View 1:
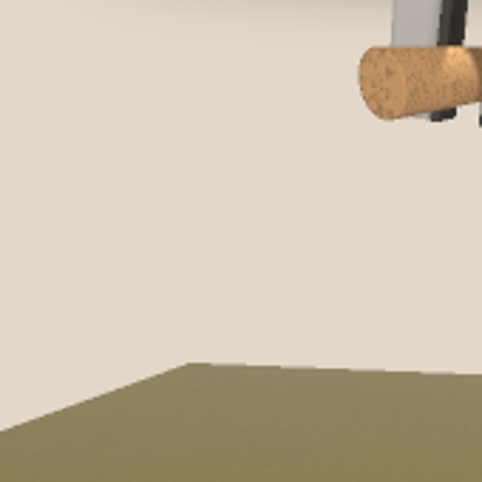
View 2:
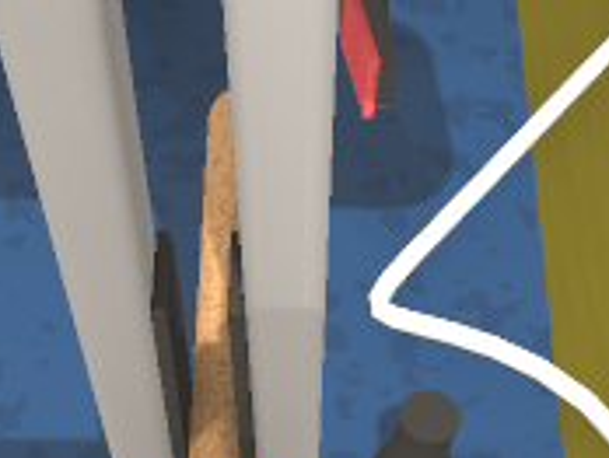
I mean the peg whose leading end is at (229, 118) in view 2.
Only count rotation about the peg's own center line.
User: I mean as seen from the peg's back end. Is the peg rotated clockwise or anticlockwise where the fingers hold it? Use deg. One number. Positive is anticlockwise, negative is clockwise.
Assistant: -20
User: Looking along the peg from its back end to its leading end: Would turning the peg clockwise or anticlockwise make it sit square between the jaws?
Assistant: anticlockwise
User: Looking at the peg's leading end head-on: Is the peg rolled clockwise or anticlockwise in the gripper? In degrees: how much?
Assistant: 20° anticlockwise
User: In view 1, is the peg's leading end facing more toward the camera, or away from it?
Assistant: toward
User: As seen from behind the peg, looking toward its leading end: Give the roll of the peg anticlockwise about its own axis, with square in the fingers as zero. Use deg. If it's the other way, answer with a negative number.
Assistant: -20
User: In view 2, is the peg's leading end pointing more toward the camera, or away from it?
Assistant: away
